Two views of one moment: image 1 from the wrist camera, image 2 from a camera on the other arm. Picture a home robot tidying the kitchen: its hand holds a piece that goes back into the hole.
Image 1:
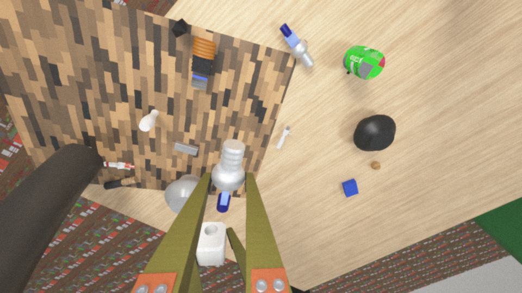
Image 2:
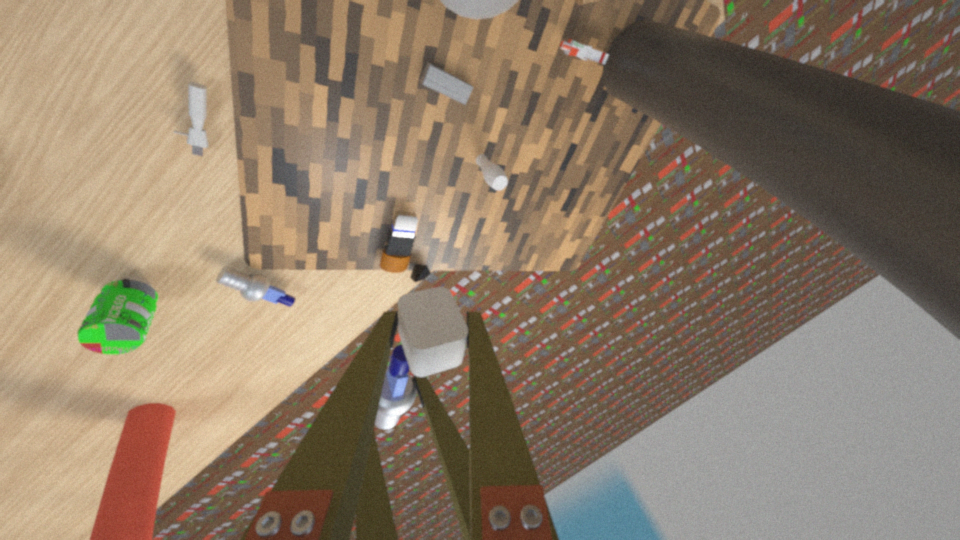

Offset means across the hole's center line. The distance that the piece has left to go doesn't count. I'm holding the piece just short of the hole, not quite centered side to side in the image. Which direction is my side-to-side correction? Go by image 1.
Leftward.
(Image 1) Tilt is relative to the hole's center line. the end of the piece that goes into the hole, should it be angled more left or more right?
right
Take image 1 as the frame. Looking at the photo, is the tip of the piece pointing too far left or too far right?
It's pointing too far left.
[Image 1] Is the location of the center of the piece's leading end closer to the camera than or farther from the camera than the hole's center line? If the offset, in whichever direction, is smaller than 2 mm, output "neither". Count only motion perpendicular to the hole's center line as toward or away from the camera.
farther
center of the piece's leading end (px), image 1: x=222, y=208
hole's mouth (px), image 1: x=211, y=229
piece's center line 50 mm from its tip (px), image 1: x=230, y=166
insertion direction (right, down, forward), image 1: [-0.06, 0.86, 0.50]
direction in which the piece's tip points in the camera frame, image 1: [-0.23, 0.85, 0.48]
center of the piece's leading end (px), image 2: x=403, y=352
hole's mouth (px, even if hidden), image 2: x=428, y=338
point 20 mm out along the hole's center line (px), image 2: x=427, y=360
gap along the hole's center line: 0.0200 m
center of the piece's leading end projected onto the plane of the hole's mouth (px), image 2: x=402, y=331
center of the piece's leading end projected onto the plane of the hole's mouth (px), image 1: x=223, y=222
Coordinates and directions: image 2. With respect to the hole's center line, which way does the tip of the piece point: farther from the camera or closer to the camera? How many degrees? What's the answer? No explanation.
farther, 3.1°
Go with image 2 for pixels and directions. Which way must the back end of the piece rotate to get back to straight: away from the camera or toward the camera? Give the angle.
Away from the camera, 3.1°
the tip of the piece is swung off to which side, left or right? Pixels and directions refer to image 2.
right
